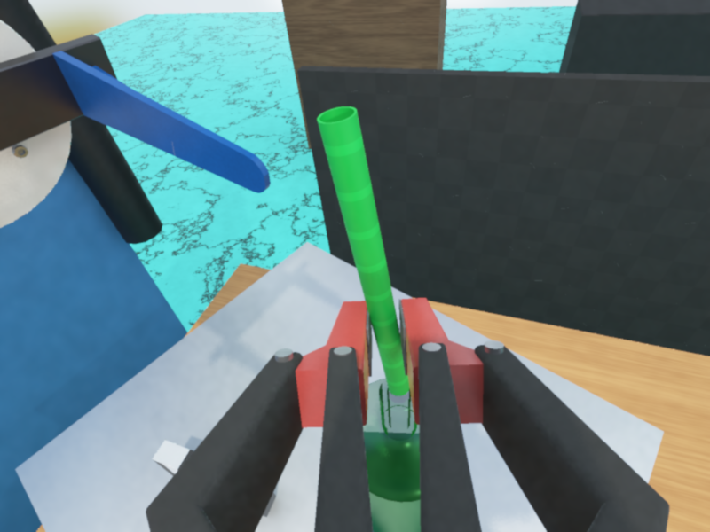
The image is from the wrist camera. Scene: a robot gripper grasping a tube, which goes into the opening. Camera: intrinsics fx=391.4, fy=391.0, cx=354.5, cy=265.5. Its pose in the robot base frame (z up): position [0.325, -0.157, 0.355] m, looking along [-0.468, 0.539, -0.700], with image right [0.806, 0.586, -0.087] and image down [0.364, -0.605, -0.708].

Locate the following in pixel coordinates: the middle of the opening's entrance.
(398, 391)

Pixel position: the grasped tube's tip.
(399, 386)

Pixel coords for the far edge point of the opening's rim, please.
(398, 381)

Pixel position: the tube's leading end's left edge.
(388, 386)

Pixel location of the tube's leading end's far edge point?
(399, 376)

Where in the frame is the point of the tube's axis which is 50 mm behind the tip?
(380, 306)

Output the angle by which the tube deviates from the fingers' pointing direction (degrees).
63°

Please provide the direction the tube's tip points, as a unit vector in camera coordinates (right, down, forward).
[0.20, 0.73, 0.65]

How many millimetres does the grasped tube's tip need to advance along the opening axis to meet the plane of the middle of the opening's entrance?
5 mm

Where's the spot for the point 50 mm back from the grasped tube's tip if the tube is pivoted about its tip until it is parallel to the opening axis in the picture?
(397, 310)

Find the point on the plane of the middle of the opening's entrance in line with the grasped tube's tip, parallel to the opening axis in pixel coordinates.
(399, 391)

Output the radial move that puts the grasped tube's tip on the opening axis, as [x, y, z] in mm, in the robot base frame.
[-0.1, -0.1, 0.0]

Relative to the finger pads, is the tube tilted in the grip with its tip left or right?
Right

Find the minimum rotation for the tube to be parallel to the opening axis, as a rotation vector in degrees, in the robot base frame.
[-1, 7, 0]

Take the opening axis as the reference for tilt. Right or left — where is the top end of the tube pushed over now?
It is pushed over to the left.

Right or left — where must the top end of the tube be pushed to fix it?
It must be pushed to the right.

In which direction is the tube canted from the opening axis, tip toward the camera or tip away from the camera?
Toward

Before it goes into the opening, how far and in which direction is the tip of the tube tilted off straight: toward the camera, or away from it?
3° toward the camera
